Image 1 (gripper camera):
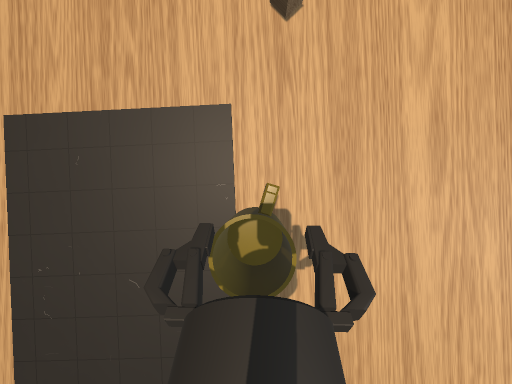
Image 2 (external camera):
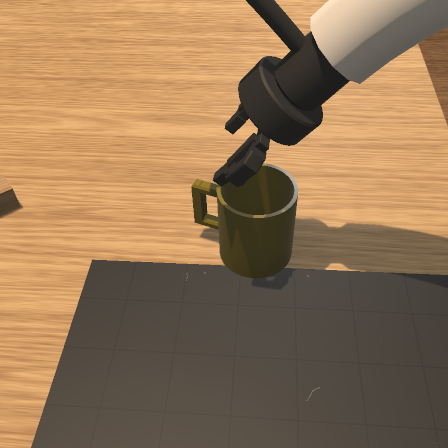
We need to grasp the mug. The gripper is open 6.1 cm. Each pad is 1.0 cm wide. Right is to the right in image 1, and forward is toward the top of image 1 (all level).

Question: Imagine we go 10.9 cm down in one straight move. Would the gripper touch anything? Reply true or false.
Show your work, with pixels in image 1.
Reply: Path of the gripper's tip: (259, 229) to (259, 213)
Height above the table: 11.7 cm to 0.7 cm
After 3.1 cm, a finger hits the mug at (222, 226).
Answer: true
